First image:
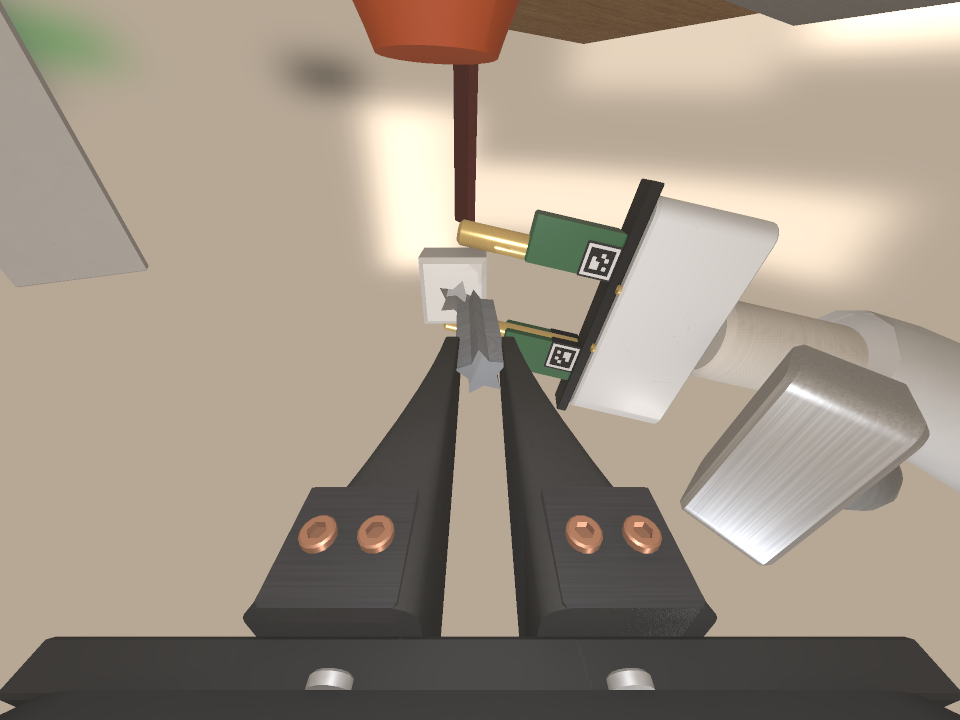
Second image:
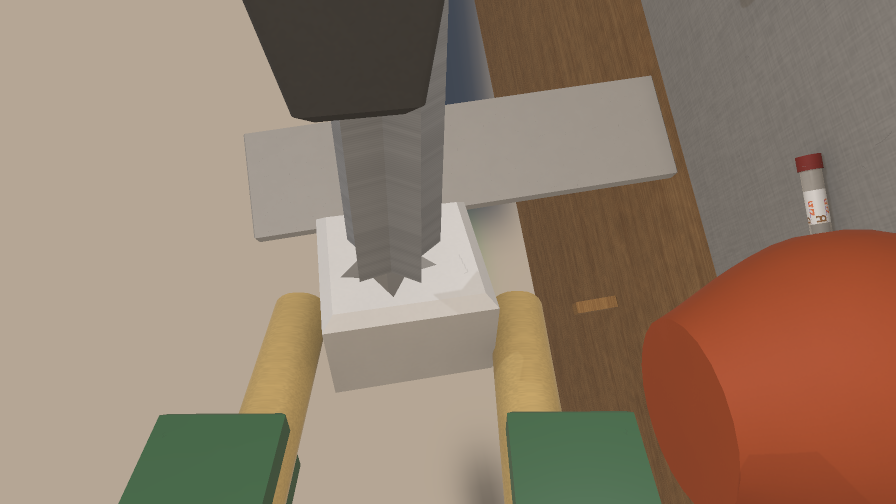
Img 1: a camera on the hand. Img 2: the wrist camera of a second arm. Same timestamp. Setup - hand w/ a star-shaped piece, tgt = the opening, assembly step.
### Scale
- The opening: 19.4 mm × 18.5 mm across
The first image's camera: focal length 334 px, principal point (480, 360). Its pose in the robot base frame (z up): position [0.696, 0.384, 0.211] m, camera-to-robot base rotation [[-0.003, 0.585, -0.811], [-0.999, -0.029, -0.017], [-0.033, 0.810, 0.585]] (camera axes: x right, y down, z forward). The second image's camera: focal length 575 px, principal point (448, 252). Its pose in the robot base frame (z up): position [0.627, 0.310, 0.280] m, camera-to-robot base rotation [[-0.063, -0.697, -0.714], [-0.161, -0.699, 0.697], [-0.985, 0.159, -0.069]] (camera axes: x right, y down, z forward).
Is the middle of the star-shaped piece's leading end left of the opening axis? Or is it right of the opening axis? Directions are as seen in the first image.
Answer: Right

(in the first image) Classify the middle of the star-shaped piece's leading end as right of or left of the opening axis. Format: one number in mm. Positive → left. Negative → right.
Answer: -9.5

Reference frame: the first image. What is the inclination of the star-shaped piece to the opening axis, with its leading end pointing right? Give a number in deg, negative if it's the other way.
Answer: -3

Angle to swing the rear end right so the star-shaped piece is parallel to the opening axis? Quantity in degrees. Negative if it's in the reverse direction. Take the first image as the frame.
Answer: -3

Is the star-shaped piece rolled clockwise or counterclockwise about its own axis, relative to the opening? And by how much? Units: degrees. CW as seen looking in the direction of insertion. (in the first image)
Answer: Counterclockwise, 25°

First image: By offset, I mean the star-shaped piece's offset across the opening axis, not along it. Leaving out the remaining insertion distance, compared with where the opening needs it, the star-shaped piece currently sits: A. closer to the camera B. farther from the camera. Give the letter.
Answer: A

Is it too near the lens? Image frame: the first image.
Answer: Yes

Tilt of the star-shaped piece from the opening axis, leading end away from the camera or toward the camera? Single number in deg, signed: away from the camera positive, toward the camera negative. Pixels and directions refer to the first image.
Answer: 1
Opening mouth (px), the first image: (456, 299)
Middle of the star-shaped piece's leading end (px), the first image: (475, 307)
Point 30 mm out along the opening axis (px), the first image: (452, 325)
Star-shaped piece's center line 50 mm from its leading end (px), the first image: (481, 362)
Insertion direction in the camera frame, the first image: [0.00, -0.52, 0.85]
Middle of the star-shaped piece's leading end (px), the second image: (393, 251)
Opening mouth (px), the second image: (387, 259)
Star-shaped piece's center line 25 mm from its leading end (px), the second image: (386, 136)
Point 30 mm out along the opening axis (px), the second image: (376, 135)
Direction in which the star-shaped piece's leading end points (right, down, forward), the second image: [-0.03, 0.68, 0.74]
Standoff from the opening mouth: 11.8 mm
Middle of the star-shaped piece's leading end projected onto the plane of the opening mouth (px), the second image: (396, 294)
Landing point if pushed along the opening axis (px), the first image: (476, 298)
